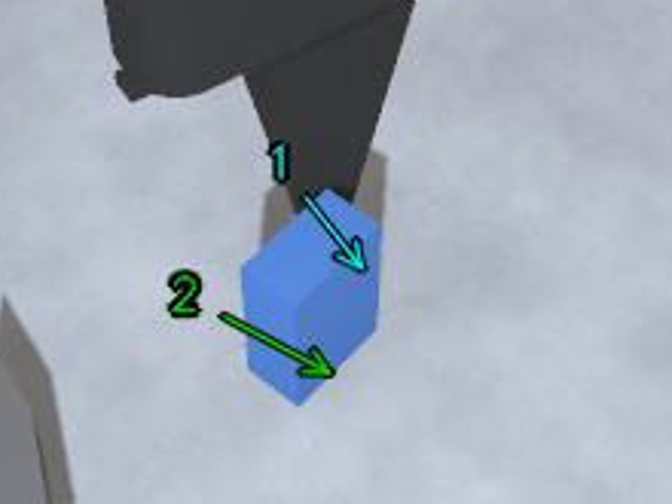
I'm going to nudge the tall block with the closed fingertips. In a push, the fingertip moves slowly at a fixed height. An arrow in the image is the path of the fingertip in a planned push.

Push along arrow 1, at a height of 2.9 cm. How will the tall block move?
It slides, and turns clockwise by about 45° (seen from above).
